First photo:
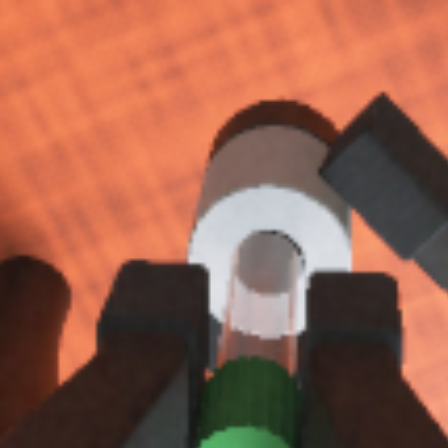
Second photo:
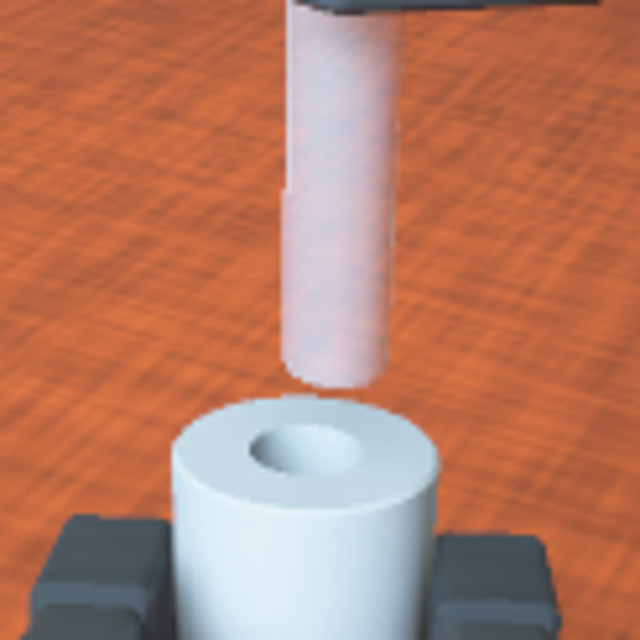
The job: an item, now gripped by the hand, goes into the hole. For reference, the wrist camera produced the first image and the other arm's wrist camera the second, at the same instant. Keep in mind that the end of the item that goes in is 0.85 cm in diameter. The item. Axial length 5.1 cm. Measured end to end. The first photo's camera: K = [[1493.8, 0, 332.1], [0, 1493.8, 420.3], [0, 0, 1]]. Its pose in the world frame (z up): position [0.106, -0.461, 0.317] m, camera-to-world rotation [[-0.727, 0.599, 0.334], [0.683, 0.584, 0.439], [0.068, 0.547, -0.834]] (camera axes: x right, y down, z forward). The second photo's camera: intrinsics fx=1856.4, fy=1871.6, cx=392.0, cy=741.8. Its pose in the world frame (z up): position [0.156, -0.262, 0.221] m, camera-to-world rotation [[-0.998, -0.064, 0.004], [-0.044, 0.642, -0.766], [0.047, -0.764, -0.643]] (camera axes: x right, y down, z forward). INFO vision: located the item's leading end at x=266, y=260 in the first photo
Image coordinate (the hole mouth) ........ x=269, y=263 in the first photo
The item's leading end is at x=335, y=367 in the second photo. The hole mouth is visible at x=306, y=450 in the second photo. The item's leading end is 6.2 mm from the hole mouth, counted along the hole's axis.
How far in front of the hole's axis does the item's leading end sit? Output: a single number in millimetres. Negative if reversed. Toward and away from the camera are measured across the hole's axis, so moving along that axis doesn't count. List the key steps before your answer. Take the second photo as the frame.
The second photo: tip at x=335, y=367, hole at x=306, y=450
The first photo: tip at x=266, y=260, hole at x=269, y=263
Let g be the gap along the axis, d the offset away from the second photo's camera, and s the offset to the right in the second photo
s ≈ 2.2 mm
In the second photo it looks 6.5 mm out along the axis: 0.9 g + 0.43 d = 6.5
In the first photo it looks -0.4 mm across the axis (right is positive): -0.81 d + 0.59 s = -0.4
Solving: g = 6.2 mm, d = 2.1 mm
Final answer: -2.1
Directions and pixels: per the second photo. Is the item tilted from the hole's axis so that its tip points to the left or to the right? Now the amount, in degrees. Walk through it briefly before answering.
Tip at x=335, y=367
20 mm back along its center line: x=342, y=114
If it were straight, that would be at x=344, y=113
The difference has a component of 1.2 px to the left
At about 13.46 px/mm, that's 1.2 / 13.46 = 0.1 mm
Its rear end leans asin(0.1 / 20) = 0° that way
Final answer: 0°
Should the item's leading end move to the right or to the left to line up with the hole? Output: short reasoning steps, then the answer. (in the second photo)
Tip at x=335, y=367, hole at x=306, y=450
Gap along the axis ≈ 6.2 mm
Pushed straight in, it lands at x=333, y=439
Its miss has a component of 26.6 px to the right
Scale that way ≈ 12.23 px/mm
Offset = 26.6 / 12.23 = 2.2 mm
Final answer: Left
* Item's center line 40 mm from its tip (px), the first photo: x=250, y=416
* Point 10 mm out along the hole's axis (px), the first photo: x=265, y=294
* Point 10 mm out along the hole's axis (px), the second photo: x=309, y=332
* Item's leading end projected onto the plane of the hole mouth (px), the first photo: x=268, y=241
